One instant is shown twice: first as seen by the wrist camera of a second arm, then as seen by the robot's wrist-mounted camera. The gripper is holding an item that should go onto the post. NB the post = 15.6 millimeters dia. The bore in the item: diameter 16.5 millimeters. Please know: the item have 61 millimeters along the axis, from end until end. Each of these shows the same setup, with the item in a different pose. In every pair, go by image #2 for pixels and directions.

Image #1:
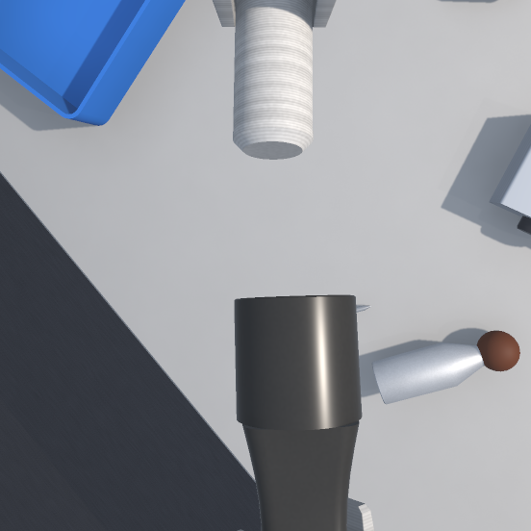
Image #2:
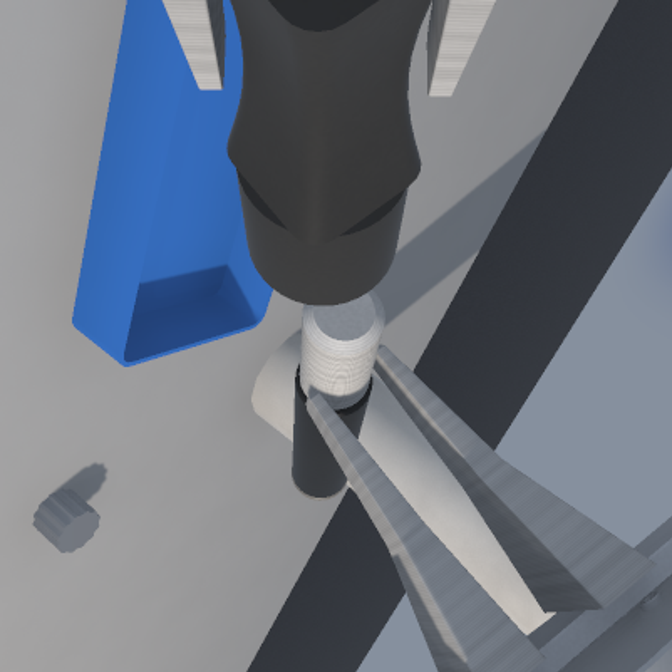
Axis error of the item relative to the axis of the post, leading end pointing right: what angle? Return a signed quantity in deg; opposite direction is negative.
2
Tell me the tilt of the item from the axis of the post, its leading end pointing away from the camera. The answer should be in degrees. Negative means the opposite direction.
2
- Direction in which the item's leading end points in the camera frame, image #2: [-0.03, 0.20, 0.98]

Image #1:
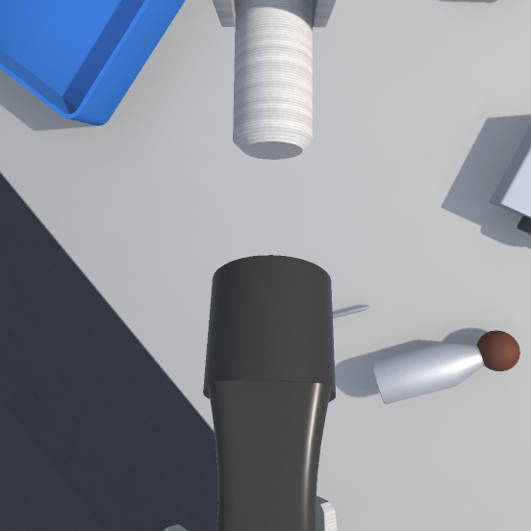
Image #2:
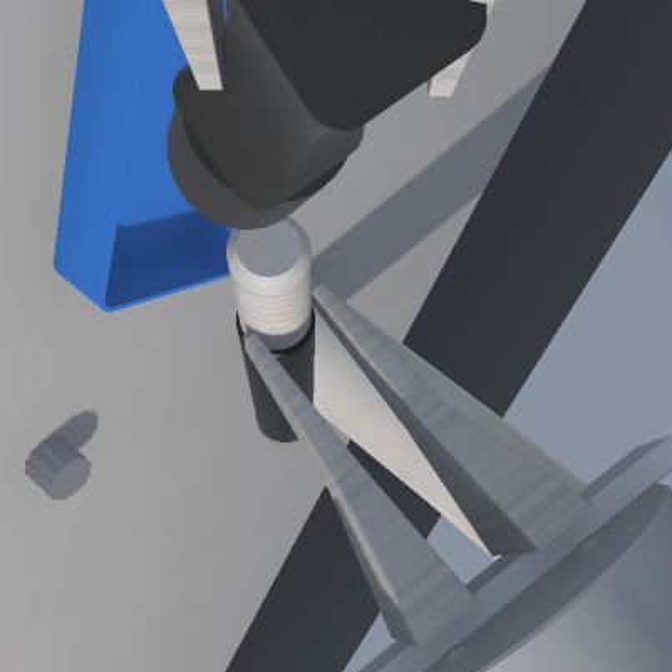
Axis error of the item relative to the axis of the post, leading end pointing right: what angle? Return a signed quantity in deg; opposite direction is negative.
-12
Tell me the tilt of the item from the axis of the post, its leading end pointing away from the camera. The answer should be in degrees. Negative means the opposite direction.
18
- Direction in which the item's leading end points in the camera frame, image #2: [-0.27, -0.12, 0.96]

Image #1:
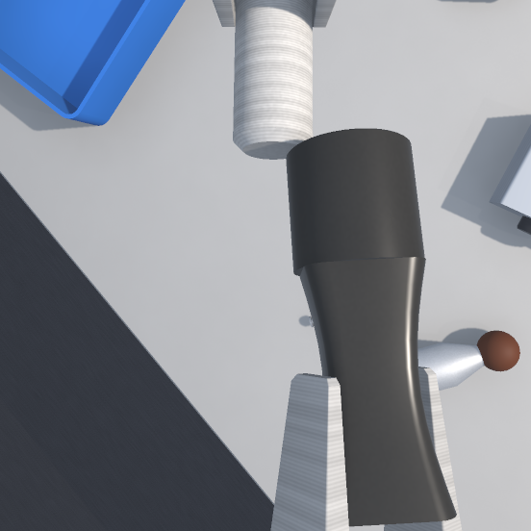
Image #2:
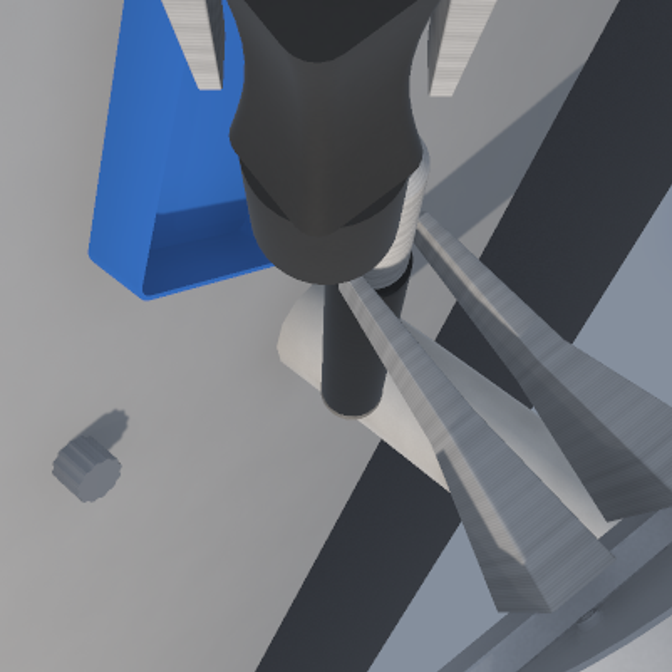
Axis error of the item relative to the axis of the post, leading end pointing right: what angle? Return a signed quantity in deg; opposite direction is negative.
0
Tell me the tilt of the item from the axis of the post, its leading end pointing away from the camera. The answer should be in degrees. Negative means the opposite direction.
6
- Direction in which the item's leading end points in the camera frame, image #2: [-0.02, 0.10, 0.99]

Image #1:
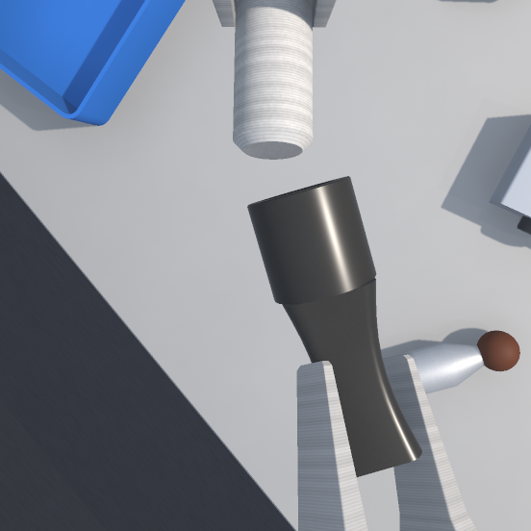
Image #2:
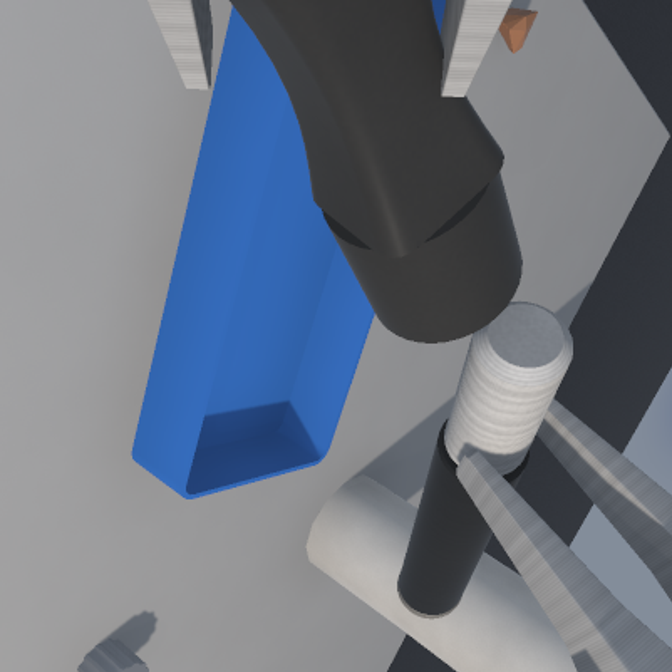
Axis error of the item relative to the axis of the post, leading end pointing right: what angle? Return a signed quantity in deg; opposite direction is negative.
20
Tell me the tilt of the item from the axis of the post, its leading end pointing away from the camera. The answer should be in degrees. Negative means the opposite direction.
7
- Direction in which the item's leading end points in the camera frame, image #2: [0.33, 0.39, 0.86]
